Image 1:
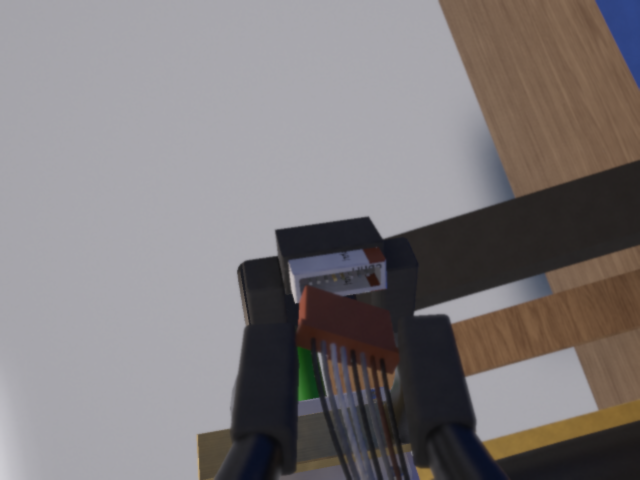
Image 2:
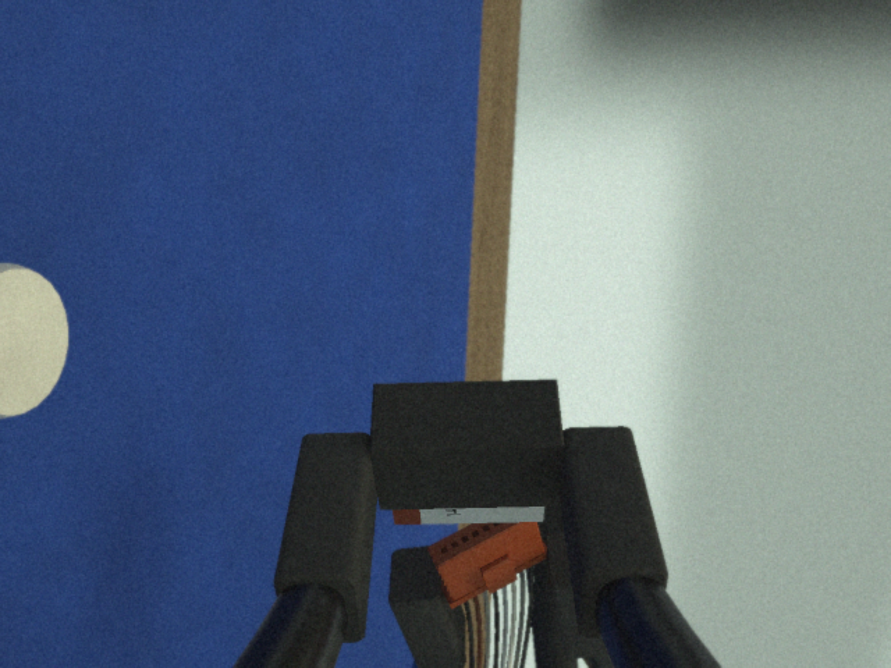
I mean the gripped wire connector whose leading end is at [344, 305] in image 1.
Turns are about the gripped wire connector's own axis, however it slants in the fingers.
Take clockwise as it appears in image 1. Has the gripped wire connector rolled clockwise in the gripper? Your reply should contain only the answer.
yes
